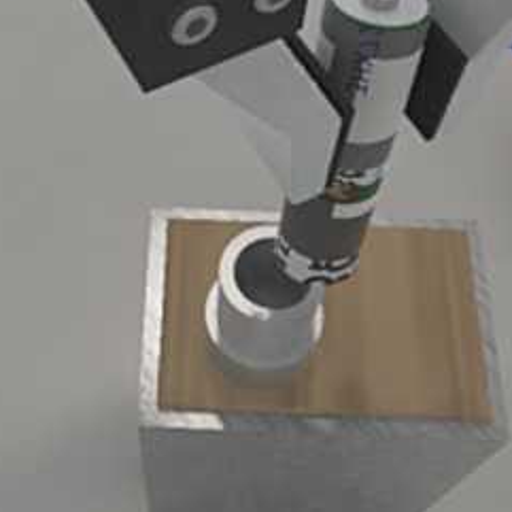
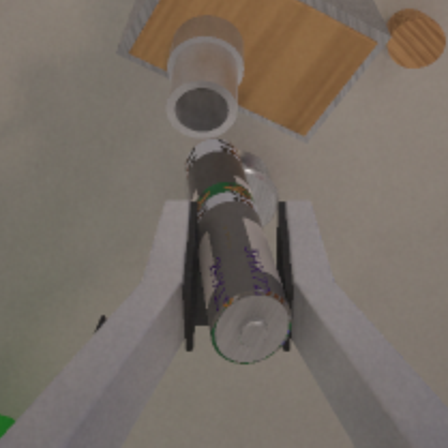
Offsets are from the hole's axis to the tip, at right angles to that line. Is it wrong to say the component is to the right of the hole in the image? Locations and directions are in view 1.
No

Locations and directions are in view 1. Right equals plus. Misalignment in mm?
6.5 mm

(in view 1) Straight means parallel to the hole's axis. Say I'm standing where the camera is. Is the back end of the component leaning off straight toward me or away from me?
Away

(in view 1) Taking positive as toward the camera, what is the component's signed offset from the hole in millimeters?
+1.7 mm
